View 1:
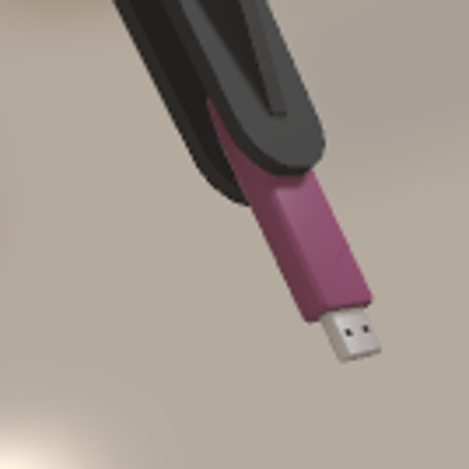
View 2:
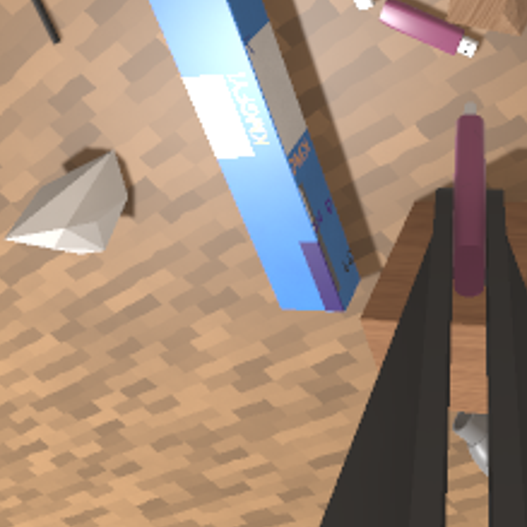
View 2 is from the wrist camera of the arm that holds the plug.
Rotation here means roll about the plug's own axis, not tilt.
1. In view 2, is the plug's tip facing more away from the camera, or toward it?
Away
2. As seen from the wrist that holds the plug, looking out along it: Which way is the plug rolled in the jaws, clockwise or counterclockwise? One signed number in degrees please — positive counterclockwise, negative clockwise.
0.0
